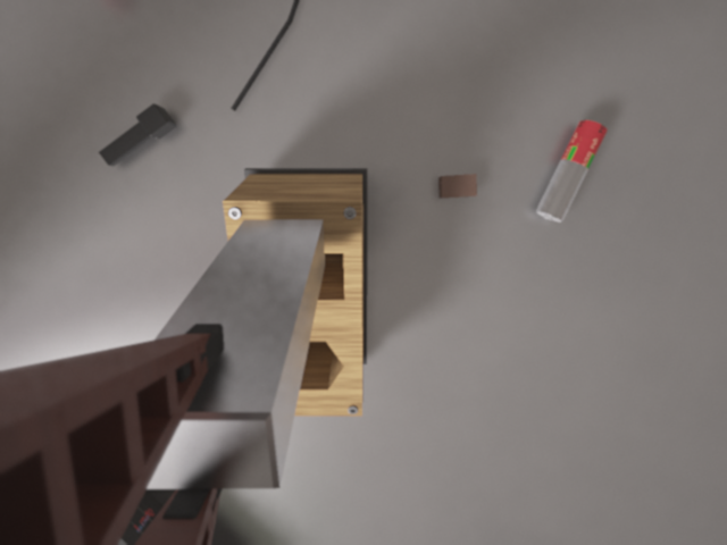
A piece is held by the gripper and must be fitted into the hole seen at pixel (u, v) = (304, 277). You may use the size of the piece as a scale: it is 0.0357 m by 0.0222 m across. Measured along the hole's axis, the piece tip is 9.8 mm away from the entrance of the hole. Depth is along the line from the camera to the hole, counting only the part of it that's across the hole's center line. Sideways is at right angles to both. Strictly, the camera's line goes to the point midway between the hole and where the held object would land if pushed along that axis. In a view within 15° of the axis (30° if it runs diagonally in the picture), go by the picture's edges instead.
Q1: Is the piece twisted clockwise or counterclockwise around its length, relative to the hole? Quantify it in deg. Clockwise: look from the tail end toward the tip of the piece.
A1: 0°
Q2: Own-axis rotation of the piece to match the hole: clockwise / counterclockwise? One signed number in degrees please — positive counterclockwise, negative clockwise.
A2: 0
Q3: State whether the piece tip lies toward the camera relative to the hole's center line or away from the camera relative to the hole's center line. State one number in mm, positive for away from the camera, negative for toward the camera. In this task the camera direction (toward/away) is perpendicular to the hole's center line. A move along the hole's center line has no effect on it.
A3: -19.5
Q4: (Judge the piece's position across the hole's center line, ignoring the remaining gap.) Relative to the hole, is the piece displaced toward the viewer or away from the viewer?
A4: Toward the viewer
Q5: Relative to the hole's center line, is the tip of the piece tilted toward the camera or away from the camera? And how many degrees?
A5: 0°
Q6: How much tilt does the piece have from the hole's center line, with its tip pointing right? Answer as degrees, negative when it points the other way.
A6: 0
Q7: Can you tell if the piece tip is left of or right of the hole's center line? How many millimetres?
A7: left, 14.0 mm
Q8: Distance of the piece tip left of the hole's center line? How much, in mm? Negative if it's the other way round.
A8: +14.0
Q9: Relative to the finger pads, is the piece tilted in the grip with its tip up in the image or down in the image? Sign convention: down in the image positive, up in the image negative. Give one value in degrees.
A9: -13
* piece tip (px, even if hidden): (285, 241)
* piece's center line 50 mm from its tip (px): (263, 291)
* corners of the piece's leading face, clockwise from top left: (247, 221), (320, 221), (322, 261), (252, 261)
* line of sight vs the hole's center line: 27°
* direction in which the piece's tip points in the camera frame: [0.00, -0.42, 0.91]
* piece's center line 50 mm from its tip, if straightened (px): (263, 291)
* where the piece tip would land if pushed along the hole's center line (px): (289, 234)
